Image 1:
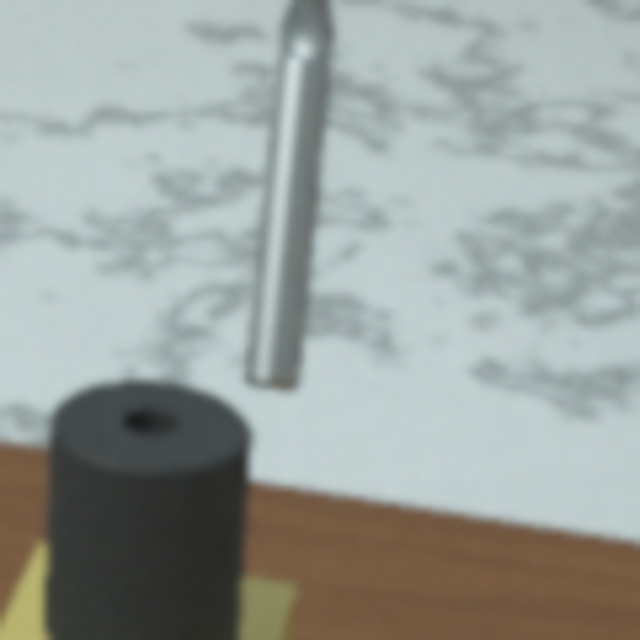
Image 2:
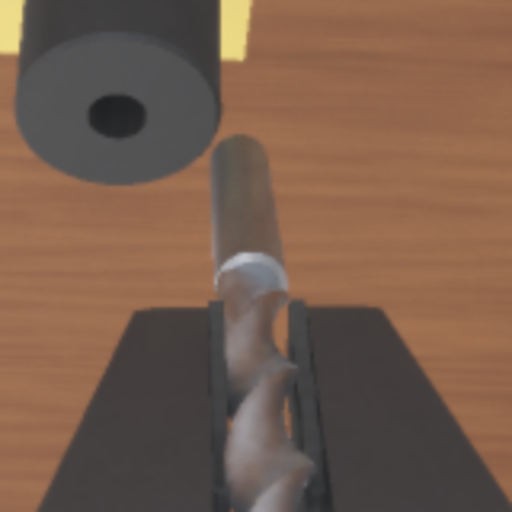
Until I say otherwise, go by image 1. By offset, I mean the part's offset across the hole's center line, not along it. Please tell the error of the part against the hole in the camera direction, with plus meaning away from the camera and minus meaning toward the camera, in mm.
-1.3 mm

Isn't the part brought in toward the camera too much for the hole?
Yes

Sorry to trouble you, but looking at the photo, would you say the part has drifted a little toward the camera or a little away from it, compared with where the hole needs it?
toward

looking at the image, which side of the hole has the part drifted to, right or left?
right

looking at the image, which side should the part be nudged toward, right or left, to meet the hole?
left

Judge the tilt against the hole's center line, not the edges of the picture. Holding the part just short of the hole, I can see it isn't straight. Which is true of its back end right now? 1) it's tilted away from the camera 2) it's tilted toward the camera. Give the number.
1

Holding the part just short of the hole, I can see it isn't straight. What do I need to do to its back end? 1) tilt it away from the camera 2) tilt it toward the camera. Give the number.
2

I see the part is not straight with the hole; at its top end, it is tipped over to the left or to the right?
It is tipped to the right.
